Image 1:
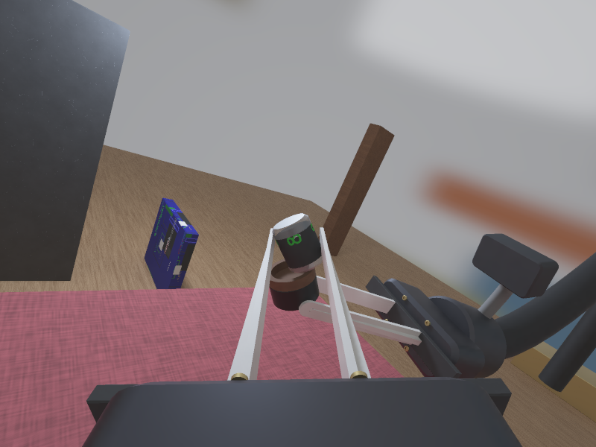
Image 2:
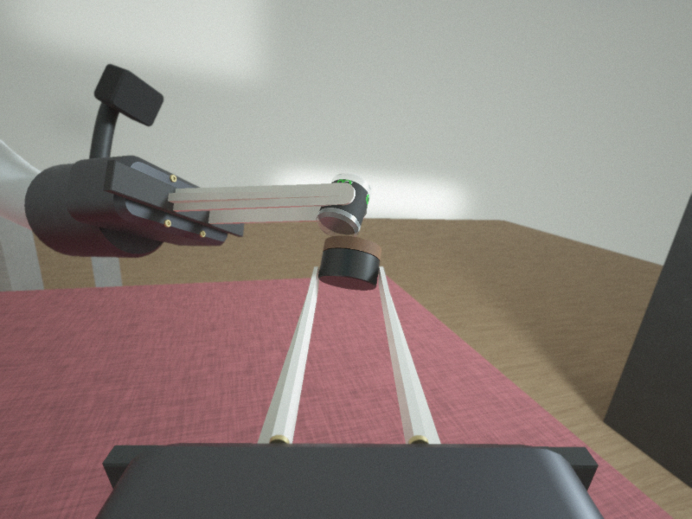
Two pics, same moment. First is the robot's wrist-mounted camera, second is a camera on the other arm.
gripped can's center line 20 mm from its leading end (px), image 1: (296, 238)
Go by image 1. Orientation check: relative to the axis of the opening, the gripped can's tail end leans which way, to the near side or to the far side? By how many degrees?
5.8° to the far side
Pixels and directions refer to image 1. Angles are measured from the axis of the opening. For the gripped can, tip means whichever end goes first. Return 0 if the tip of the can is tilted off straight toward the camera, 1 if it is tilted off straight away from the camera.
0
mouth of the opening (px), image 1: (290, 268)
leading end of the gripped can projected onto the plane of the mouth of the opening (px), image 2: (334, 237)
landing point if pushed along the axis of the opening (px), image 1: (309, 270)
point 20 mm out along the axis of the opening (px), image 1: (284, 244)
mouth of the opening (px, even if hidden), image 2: (353, 246)
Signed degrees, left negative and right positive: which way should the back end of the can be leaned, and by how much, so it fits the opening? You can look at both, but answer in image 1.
+12.6°
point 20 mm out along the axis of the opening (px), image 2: (357, 216)
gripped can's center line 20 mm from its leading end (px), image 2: (346, 202)
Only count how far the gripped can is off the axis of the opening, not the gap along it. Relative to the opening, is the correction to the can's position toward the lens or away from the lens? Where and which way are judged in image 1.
Away from the lens
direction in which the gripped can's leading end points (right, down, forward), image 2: [-0.29, 0.85, -0.44]
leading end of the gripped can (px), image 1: (308, 264)
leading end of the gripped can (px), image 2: (336, 228)
